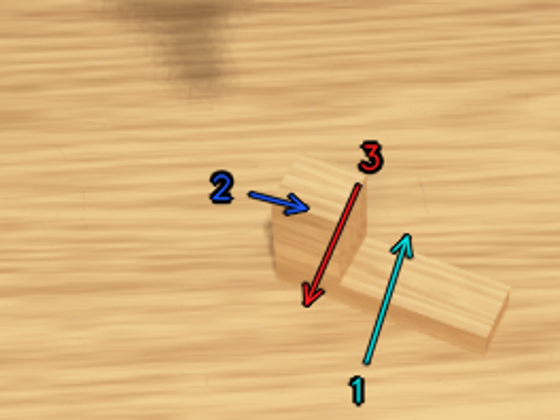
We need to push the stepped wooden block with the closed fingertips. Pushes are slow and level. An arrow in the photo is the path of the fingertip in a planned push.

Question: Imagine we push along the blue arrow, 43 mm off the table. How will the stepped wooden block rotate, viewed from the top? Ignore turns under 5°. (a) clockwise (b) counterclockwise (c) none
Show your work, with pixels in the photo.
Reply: The push goes from [251, 194] to [305, 208].
In the photo, it goes mostly right.
The center of mass is at [357, 252]. Projected to the push's height, it's at [357, 225].
The push's line passes through the center of mass.
Pushing right, through the center of mass, slides it with almost no turn.
Answer: c
